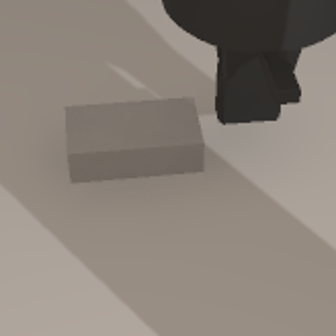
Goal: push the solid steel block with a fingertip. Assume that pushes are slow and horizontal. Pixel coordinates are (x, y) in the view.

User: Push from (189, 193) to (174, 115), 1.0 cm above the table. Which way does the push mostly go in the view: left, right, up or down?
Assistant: up

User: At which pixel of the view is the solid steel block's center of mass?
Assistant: (133, 139)

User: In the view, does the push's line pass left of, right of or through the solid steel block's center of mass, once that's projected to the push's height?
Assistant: Right of it

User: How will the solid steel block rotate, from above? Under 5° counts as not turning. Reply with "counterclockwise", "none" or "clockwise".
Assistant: counterclockwise
